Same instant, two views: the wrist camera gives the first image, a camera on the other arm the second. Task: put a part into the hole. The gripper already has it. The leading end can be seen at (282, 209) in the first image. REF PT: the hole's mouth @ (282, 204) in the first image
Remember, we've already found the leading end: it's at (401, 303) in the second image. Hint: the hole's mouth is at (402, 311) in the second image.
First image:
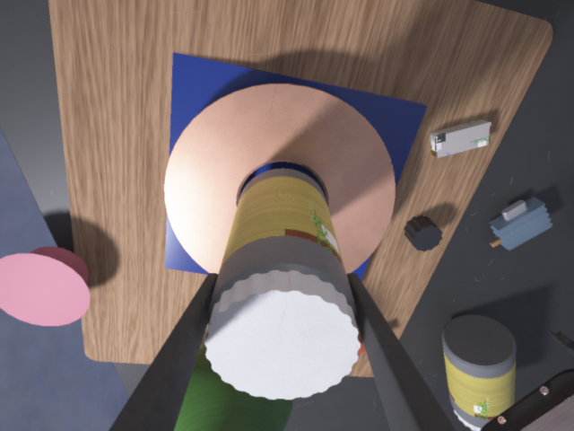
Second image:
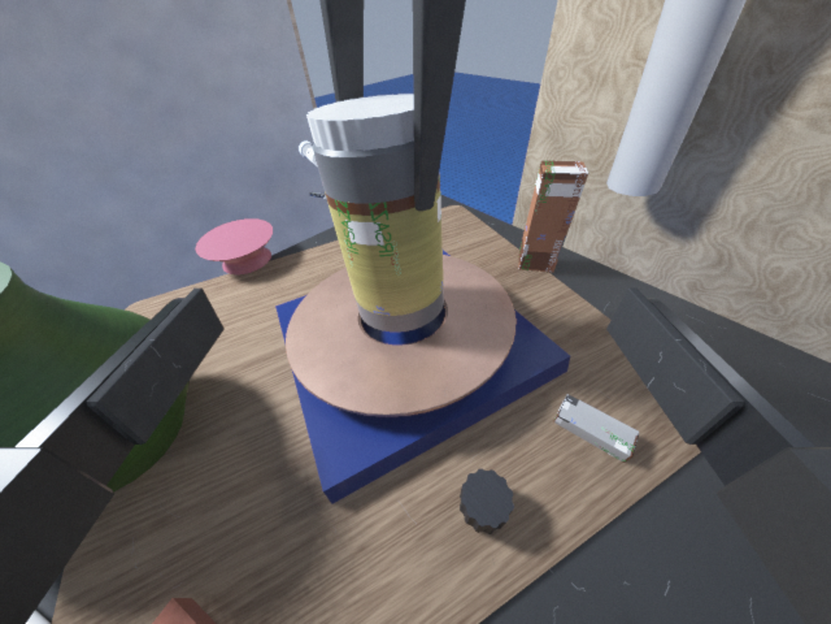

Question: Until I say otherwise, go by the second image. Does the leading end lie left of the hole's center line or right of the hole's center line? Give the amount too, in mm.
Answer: 0.0 mm
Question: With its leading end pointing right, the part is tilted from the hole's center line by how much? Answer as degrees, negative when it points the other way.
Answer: 0
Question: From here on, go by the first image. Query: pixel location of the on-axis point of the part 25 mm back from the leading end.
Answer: (282, 225)
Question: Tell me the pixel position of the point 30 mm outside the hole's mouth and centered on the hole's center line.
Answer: (282, 222)
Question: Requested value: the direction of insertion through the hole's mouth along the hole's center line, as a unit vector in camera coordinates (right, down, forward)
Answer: [0.00, -0.46, 0.89]
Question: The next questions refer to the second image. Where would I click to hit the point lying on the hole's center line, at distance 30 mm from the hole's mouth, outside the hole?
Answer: (397, 281)
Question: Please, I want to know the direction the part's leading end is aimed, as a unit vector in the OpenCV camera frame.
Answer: [0.09, 0.74, 0.67]
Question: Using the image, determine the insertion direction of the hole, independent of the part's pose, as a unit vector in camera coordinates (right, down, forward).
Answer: [0.09, 0.74, 0.67]
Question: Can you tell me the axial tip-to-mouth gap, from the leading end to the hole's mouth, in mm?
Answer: 8.9
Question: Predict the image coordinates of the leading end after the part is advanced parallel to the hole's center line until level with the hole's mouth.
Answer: (402, 311)
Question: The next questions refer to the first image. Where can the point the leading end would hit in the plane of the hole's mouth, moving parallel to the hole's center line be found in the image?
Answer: (282, 204)
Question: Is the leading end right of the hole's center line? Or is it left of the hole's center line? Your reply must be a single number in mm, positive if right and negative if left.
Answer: 0.0
